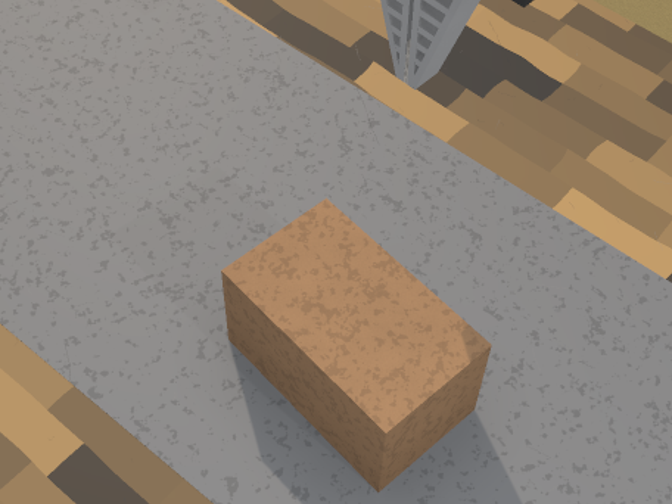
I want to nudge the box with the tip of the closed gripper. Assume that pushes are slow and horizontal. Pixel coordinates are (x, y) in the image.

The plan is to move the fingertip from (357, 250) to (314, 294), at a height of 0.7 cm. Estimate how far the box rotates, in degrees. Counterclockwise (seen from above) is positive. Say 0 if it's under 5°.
16
